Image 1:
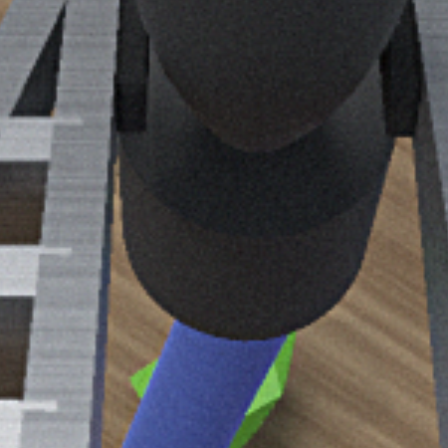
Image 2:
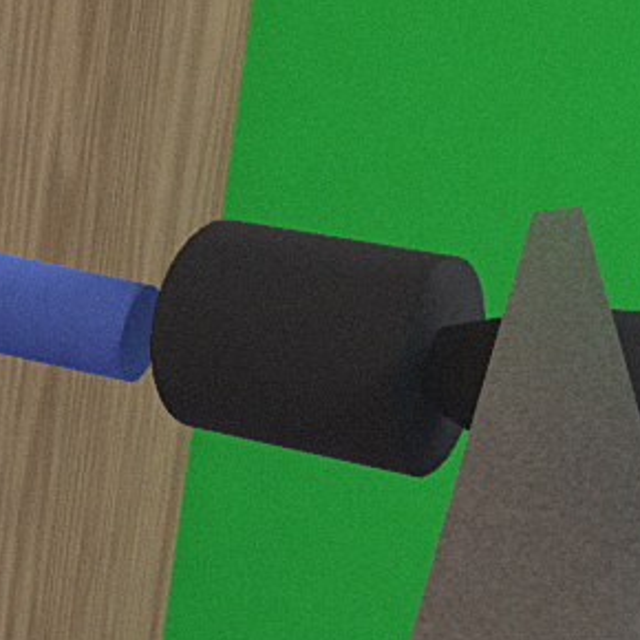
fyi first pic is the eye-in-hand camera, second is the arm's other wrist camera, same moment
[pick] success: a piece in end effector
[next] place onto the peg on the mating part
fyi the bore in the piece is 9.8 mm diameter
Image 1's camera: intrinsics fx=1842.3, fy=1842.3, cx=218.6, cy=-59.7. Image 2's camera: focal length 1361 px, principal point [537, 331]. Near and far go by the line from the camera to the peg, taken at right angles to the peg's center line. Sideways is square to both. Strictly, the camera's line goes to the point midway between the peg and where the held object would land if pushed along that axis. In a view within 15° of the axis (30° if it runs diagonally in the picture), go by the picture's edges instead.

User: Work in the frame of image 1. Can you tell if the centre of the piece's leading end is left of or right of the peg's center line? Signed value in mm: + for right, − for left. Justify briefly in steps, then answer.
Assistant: Leading end at [245, 221], peg at [255, 275]
Gap along the axis ≈ 6.5 mm
Pushed straight on, it lands at [228, 260]
Its miss has a component of 30.9 px left
Scale that way ≈ 12.58 px/mm
Offset = 30.9 / 12.58 = 2.5 mm
=> -2.5
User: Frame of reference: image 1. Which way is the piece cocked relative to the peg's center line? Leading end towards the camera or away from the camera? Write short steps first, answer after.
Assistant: If it were straight, the piece would be seen about 31° from end-on
It's seen about 20° from end-on
Its rear end leans 31 - 20 = 11° towards the camera, so its leading end points away from the camera
=> away
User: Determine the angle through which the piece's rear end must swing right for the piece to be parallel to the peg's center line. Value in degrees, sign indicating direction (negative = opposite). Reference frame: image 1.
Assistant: 6
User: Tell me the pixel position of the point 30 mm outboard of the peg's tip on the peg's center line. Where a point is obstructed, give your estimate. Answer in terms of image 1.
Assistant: [352, 70]
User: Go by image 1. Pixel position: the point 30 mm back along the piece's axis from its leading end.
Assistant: [261, 54]
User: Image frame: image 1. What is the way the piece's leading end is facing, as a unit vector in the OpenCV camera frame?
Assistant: [-0.02, 0.48, 0.88]
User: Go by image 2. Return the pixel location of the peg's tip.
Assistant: [141, 333]
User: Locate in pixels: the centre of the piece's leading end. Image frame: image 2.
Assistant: [212, 323]
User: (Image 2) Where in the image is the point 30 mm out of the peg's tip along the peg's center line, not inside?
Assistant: [460, 402]
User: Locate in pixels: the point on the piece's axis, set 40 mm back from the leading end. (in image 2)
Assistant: [635, 404]
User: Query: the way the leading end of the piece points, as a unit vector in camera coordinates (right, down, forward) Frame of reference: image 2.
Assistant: [-0.93, -0.17, 0.32]
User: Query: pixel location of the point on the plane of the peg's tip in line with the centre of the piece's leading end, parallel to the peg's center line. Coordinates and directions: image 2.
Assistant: [144, 308]
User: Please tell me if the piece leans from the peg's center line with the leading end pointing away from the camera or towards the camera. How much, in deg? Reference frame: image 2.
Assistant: away, 14 degrees
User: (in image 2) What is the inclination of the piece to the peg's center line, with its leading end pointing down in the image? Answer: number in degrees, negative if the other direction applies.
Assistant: 1
